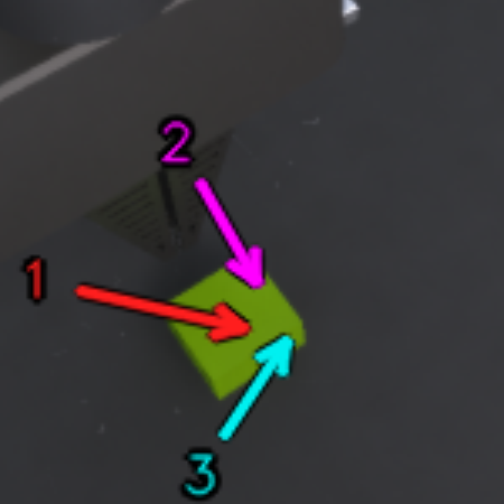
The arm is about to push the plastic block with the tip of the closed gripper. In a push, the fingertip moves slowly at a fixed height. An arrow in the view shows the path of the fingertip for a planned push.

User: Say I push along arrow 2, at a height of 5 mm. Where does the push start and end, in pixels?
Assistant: From [201, 183] to [256, 281]

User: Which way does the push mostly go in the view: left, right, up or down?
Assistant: down

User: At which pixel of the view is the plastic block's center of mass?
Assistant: [234, 324]

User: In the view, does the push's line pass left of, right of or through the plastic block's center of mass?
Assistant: Right of it

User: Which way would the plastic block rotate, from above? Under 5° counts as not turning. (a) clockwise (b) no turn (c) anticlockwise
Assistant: a
